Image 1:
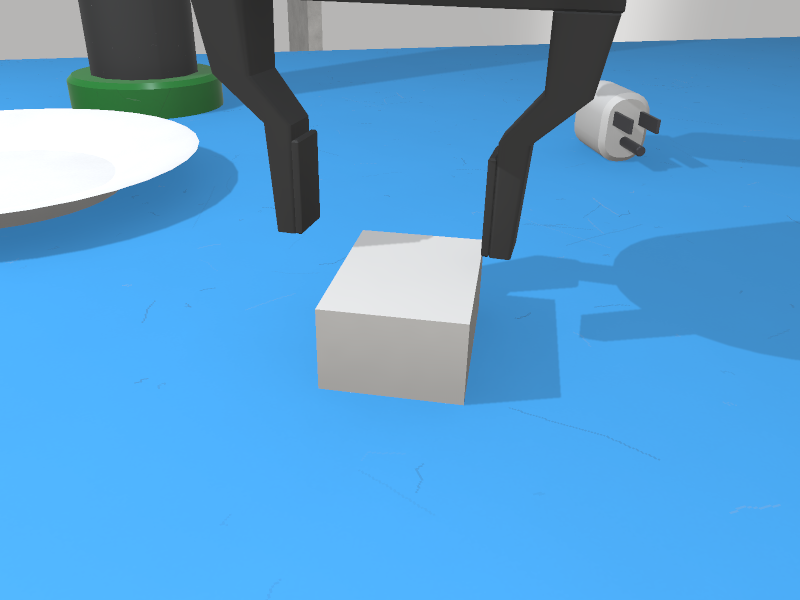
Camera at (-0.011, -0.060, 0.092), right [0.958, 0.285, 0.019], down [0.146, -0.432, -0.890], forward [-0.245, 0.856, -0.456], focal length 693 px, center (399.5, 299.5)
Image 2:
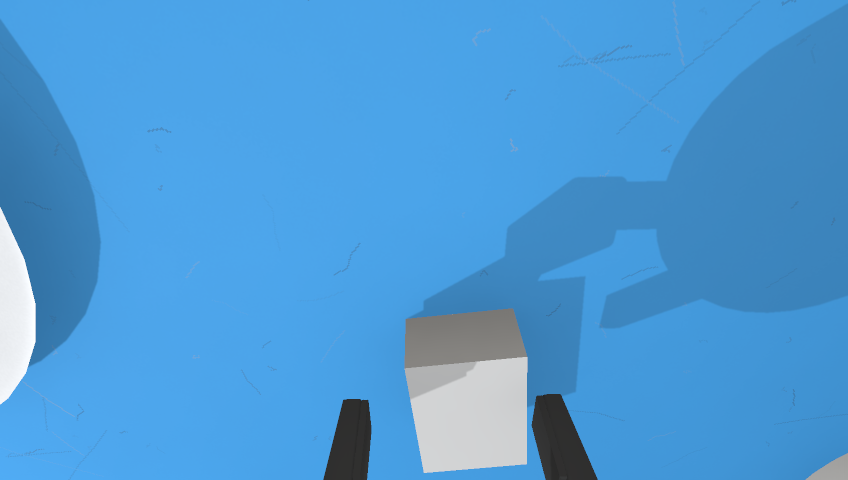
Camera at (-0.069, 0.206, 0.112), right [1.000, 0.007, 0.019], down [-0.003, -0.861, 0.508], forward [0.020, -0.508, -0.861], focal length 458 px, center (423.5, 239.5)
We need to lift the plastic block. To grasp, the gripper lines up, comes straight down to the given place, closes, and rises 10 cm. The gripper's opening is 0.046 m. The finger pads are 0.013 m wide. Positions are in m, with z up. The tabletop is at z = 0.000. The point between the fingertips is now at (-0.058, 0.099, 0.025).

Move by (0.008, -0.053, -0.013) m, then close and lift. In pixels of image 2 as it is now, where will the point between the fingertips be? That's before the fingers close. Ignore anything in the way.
(466, 478)

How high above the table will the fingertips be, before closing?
0.012 m

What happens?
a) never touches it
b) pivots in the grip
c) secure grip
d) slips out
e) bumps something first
a
